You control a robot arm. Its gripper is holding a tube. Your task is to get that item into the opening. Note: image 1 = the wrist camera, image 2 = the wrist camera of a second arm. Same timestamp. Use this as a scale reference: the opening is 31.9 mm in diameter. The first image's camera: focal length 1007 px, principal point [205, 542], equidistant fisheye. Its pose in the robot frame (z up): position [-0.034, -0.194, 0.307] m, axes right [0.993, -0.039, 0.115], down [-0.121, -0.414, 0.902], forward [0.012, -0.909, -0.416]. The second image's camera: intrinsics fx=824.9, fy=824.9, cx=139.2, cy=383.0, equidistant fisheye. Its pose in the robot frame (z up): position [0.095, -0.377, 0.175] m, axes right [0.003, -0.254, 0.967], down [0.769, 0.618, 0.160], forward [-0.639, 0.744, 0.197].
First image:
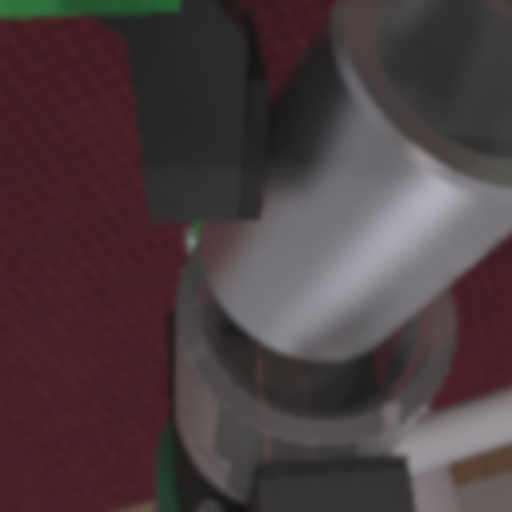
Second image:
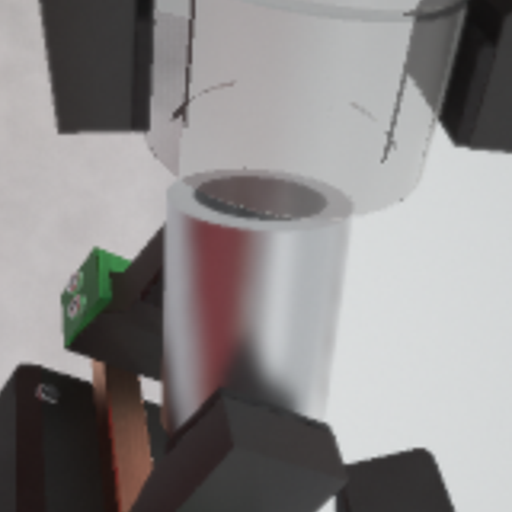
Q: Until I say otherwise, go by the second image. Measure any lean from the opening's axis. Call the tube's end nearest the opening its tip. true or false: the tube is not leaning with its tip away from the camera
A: false
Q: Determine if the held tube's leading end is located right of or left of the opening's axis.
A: Left
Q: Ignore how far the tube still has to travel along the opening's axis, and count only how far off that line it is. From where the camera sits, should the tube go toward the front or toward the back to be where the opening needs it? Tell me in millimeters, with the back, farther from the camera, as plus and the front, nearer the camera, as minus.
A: -2.9 mm
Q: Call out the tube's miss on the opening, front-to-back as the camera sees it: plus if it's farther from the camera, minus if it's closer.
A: +2.9 mm
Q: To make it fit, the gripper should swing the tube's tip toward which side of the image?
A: Right
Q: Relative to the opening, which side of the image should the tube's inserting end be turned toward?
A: Right
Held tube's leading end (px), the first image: [306, 257]
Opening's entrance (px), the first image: [319, 308]
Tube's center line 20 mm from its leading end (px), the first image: [369, 185]
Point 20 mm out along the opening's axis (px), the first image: [339, 245]
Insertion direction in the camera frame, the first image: [-0.03, 0.21, 0.98]
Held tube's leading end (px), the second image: [260, 196]
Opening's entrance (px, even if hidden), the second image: [285, 137]
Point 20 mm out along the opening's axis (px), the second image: [269, 239]
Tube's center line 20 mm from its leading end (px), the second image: [252, 303]
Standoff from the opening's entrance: 0.0137 m
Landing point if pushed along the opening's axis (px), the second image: [270, 125]
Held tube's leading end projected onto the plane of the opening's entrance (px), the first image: [295, 299]
